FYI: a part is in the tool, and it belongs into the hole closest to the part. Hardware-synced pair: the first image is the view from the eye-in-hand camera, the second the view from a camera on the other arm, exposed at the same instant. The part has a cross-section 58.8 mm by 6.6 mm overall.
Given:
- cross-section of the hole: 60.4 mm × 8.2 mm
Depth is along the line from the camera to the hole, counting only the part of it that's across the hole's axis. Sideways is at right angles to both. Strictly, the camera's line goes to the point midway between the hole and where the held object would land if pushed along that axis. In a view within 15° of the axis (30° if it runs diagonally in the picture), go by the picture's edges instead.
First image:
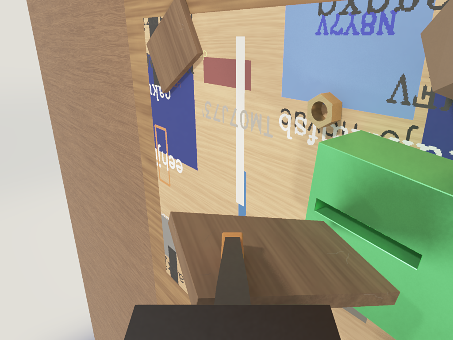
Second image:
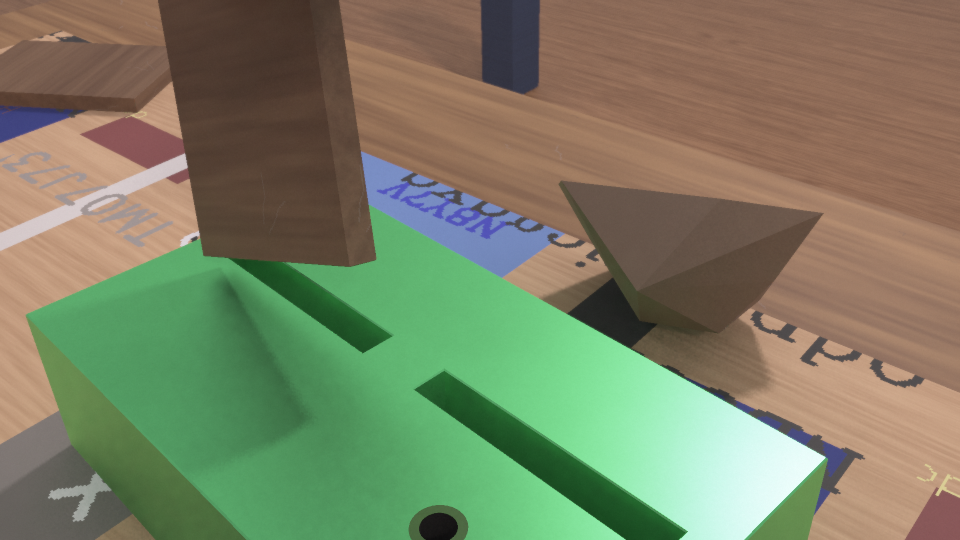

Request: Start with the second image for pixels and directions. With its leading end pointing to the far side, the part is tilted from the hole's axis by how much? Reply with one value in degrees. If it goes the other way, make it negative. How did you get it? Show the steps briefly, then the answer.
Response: If it were straight, the part would be seen about 58° from end-on
It's seen about 82° from end-on
Its back end leans 82 - 58 = 24° to the far side, so its leading end points to the near side
=> -24
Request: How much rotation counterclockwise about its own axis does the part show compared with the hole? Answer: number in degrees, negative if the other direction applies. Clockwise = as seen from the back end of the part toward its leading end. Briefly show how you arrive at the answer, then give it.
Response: Across its leading end, its midline runs from (269, 261) to (295, 255)
Matched to the hole, that would run from (268, 261) to (295, 255)
So it's rolled about 1° counterclockwise
=> 1
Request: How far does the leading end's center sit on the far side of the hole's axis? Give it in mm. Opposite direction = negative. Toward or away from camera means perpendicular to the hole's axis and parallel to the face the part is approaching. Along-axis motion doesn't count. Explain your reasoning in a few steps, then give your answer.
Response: The second image: leading end at (282, 258), hole at (296, 287)
The first image: leading end at (354, 256), hole at (361, 230)
Let g be the gap along the axis, d the offset away from the second image's camera, and s the offset to the right in the second image
s ≈ -2.0 mm
In the second image it looks 6.7 mm out along the axis: 0.83 g + 0.56 d = 6.7
In the first image it looks 9.0 mm across the axis (down is positive): -1.0 d - 0.09 s = 9.0
Solving: g = 14.0 mm, d = -8.8 mm
=> -8.8
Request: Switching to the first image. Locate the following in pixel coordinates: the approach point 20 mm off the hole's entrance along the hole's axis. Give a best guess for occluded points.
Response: (337, 243)
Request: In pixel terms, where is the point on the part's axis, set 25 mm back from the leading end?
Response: (311, 256)
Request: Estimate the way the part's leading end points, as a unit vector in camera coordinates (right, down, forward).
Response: [0.92, 0.10, 0.37]
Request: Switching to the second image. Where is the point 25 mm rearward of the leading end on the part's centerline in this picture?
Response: (263, 143)
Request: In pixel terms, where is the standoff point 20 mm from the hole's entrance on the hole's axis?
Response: (284, 213)
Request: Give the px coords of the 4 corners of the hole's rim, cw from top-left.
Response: (212, 245), (240, 233), (392, 335), (362, 352)
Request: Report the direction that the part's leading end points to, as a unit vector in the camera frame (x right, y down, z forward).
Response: [0.12, 0.98, 0.18]
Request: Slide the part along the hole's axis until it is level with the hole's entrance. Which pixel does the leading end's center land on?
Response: (290, 310)
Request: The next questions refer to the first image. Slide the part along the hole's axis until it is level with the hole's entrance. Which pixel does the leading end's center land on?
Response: (370, 246)
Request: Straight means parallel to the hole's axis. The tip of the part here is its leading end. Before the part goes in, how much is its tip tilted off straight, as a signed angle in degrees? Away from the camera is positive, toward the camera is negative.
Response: -2°
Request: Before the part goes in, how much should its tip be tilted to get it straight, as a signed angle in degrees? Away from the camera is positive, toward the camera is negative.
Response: +2°
